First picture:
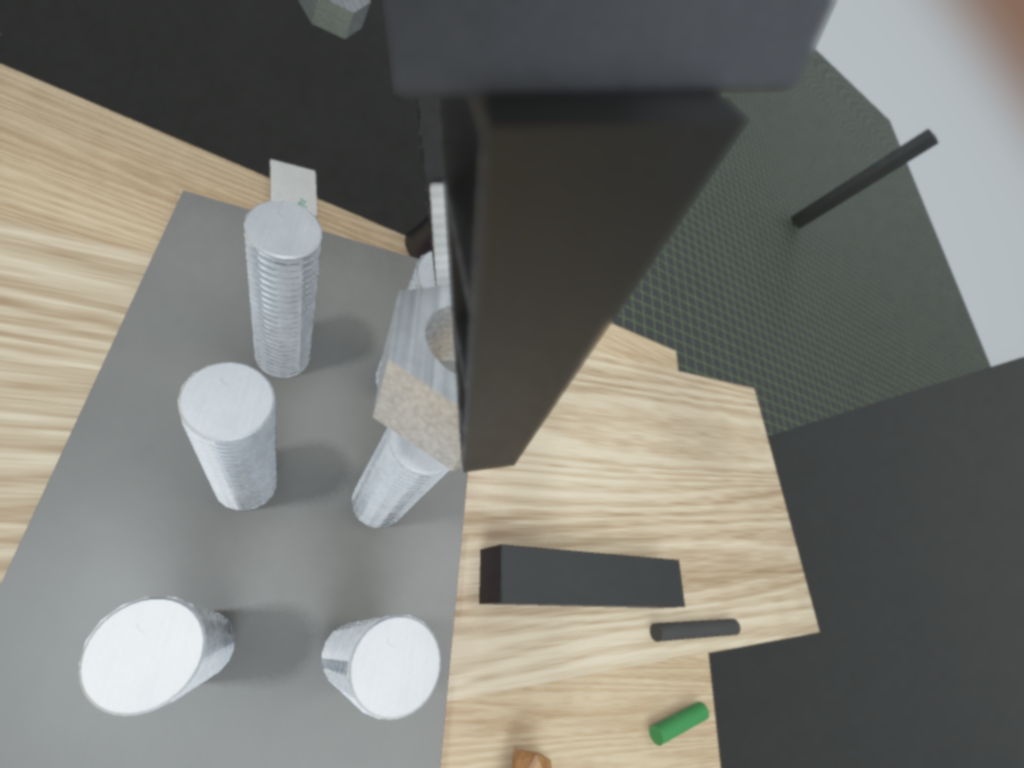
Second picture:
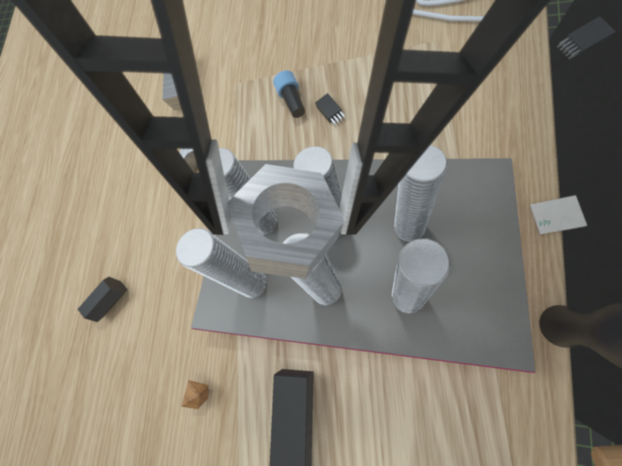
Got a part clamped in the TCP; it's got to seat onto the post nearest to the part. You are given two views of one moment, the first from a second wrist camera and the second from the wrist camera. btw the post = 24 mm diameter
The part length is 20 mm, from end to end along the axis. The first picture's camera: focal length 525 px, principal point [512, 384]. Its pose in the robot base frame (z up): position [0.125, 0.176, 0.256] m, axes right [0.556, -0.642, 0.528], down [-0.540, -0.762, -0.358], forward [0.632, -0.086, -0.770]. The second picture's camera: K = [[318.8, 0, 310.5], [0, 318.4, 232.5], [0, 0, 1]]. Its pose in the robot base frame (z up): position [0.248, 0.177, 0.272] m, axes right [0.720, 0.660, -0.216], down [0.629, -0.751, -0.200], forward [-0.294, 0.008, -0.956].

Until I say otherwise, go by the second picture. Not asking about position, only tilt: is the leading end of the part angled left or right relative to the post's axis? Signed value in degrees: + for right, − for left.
-16
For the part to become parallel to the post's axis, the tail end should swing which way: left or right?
Left
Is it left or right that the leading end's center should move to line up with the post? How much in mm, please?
Left, 1.0 mm
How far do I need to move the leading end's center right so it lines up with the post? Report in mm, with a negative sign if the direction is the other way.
-1.0
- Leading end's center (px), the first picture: [454, 396]
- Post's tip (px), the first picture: [427, 436]
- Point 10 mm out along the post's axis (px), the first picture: [435, 425]
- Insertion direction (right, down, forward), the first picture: [-0.37, 0.40, 0.84]
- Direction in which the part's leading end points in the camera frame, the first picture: [-0.35, 0.63, 0.70]
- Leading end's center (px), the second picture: [285, 232]
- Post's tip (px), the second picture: [299, 253]
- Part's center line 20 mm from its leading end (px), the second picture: [285, 212]
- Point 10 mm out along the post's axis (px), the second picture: [294, 247]
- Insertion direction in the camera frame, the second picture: [0.20, 0.37, 0.91]
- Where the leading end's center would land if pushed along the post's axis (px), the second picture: [301, 253]
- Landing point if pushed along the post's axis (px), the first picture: [427, 433]
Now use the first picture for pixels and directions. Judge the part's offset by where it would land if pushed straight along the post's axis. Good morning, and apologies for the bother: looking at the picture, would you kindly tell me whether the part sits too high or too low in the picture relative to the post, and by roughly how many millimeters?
Too high, by 1.0 mm
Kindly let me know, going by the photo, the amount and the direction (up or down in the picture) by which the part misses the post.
Up, 1.0 mm
